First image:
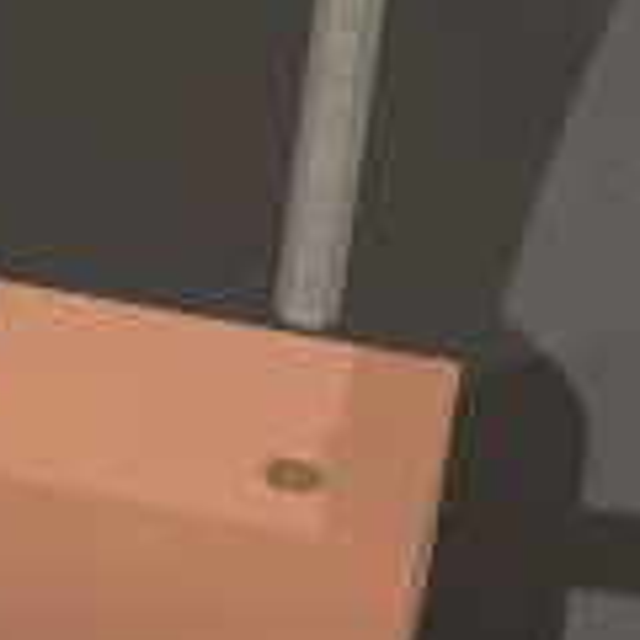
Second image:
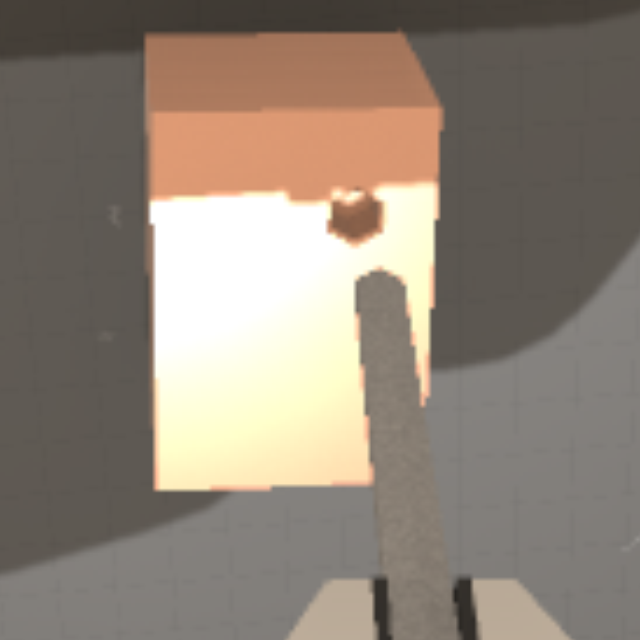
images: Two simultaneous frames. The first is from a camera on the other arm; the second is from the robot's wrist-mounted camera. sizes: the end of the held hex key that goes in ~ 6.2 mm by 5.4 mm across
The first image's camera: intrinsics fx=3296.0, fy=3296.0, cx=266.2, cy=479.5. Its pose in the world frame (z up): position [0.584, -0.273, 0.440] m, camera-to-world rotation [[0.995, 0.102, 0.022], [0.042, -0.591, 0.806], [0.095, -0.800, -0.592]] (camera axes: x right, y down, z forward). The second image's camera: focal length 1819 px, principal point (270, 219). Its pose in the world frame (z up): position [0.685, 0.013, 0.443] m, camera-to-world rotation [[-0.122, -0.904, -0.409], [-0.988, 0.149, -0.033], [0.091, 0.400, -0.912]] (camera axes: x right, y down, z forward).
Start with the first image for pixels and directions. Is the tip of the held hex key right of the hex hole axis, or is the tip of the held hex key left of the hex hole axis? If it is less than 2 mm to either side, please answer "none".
none
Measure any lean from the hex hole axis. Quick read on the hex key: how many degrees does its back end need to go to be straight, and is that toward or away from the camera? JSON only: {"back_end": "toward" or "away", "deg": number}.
{"back_end": "toward", "deg": 5.2}
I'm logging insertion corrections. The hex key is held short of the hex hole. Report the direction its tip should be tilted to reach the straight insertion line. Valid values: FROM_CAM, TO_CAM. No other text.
FROM_CAM
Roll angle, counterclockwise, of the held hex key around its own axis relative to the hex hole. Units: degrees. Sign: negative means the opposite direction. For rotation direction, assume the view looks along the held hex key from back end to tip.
1.0
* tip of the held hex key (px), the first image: (306, 316)
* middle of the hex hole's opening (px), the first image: (294, 471)
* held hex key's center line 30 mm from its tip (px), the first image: (345, 33)
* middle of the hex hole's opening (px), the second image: (356, 217)
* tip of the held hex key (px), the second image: (379, 290)
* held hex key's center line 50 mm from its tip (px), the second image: (410, 541)
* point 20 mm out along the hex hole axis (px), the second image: (380, 289)
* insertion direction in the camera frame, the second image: [-0.09, -0.40, 0.91]
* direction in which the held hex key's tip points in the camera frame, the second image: [0.00, -0.40, 0.92]
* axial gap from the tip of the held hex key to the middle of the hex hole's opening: 19 mm
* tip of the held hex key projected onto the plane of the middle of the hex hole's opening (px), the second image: (356, 223)
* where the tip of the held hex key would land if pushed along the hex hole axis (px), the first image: (287, 470)
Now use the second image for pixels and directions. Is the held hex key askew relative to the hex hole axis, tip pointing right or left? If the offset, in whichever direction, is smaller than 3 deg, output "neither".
right
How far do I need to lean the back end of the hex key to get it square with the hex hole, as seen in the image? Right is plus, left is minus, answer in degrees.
4.9°
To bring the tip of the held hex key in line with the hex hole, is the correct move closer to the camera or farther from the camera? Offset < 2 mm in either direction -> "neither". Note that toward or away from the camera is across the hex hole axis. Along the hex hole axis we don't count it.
neither
